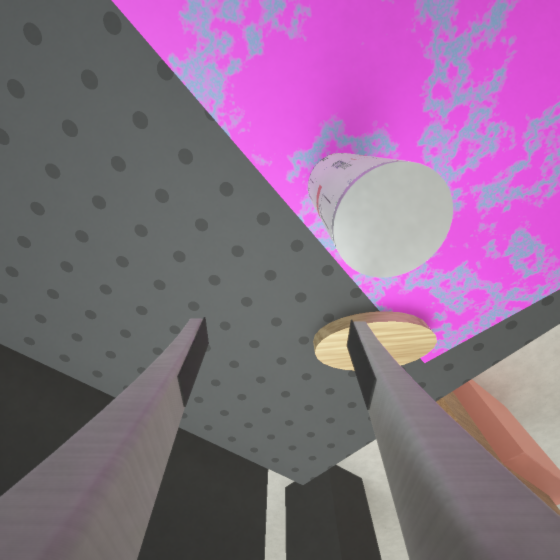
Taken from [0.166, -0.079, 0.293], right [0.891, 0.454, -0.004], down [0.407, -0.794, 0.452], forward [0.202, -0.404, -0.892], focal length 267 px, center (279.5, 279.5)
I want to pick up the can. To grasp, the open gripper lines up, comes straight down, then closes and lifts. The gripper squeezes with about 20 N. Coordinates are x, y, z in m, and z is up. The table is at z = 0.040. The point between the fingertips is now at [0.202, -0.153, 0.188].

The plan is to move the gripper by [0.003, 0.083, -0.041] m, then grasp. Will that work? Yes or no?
No
